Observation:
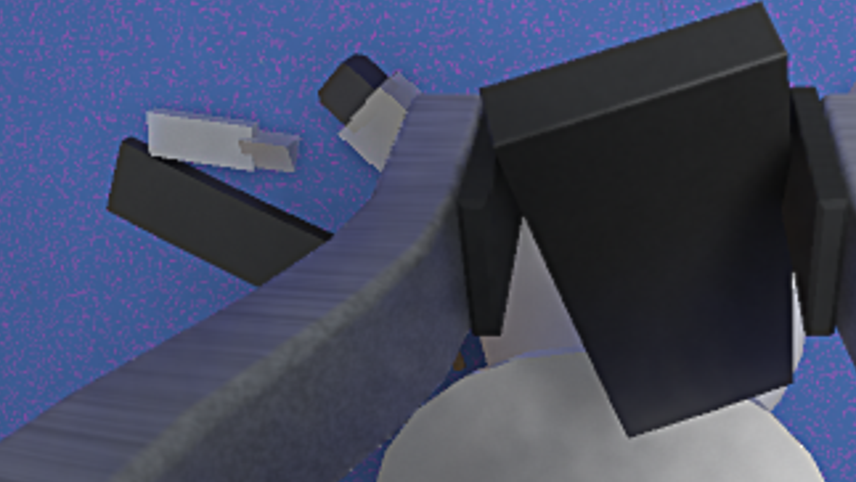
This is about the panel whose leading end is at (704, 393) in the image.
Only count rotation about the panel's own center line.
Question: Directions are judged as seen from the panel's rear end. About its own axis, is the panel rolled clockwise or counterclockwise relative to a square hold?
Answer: Counterclockwise

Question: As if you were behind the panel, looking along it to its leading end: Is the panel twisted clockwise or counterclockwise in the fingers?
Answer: Counterclockwise

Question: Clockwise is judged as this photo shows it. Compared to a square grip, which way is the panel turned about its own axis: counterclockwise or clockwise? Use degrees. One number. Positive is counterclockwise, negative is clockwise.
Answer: 17

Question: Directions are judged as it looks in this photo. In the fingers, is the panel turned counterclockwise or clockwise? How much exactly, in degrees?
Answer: Counterclockwise, 17 degrees
